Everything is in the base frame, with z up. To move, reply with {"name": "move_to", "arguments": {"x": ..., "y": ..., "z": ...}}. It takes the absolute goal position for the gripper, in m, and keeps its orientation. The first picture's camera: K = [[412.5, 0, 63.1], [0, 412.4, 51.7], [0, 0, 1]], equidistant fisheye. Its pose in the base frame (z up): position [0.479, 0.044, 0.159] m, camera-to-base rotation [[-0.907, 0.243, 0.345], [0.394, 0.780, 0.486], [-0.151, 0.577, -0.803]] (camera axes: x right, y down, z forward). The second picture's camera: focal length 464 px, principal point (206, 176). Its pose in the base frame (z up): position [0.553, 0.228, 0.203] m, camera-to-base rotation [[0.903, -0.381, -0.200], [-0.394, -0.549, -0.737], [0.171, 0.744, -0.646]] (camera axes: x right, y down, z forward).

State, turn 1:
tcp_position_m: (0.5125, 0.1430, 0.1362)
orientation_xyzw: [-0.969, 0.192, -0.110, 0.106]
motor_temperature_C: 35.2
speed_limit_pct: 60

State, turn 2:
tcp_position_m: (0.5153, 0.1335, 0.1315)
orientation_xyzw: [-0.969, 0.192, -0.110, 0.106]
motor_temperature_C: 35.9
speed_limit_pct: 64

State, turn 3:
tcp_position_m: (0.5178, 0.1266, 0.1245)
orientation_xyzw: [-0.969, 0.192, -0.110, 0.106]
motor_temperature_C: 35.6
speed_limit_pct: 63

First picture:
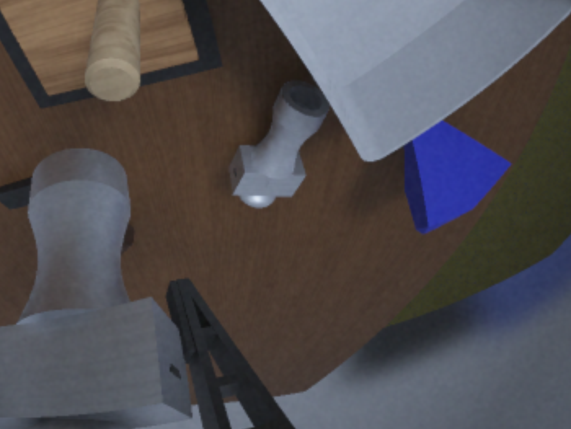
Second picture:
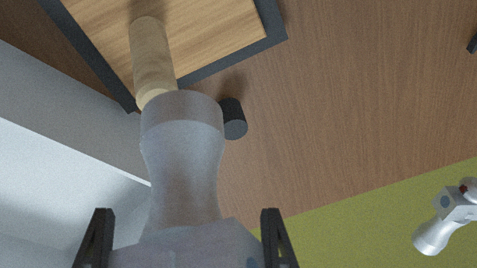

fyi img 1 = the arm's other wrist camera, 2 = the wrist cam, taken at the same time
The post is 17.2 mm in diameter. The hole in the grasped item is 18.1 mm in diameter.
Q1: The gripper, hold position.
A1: {"name": "move_to", "arguments": {"x": 0.5178, "y": 0.1266, "z": 0.1245}}
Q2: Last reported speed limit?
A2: 63%
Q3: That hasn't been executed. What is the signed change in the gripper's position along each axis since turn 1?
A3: (0.0053, -0.0164, -0.0117)
